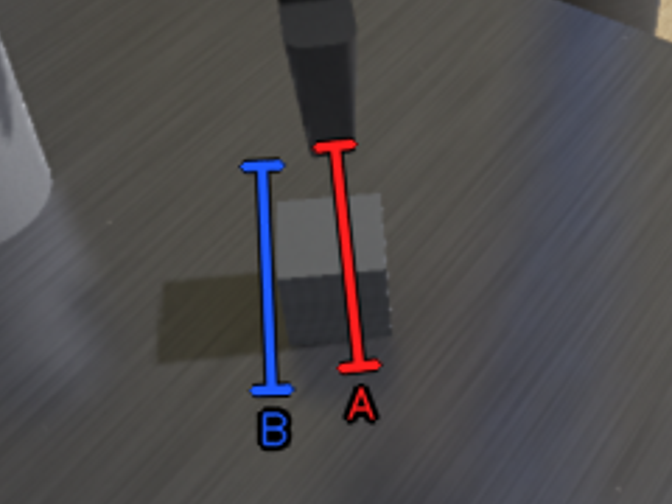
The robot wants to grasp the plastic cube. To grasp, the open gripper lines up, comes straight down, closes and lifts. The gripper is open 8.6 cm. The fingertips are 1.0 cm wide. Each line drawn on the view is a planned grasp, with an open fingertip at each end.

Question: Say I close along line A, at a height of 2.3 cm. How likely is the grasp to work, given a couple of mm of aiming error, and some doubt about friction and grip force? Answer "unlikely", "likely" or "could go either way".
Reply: likely
